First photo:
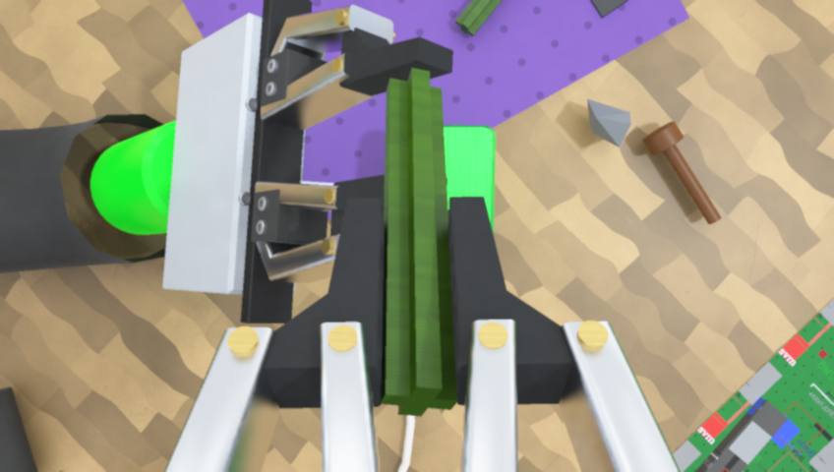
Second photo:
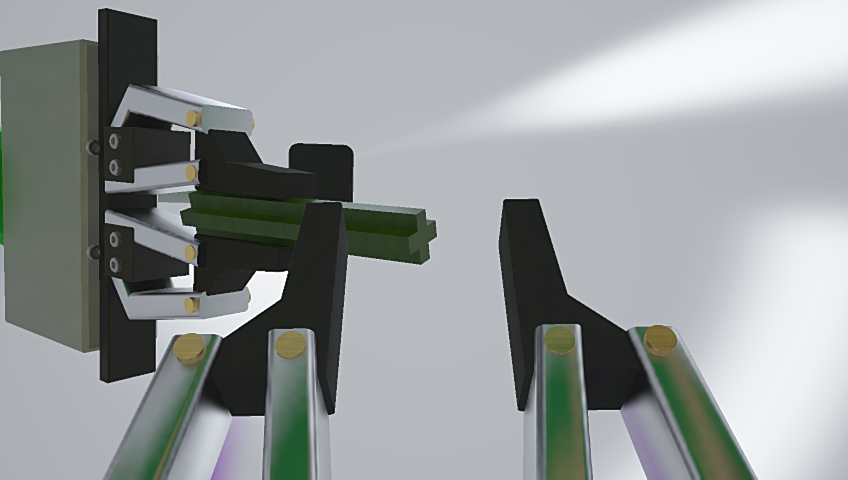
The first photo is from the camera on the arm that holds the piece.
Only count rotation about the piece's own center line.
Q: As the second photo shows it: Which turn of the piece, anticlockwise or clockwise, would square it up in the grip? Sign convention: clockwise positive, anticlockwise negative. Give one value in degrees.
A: 16

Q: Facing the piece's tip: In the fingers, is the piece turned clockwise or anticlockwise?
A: Anticlockwise

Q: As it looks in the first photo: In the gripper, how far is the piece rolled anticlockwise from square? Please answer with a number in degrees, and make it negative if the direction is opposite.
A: -16
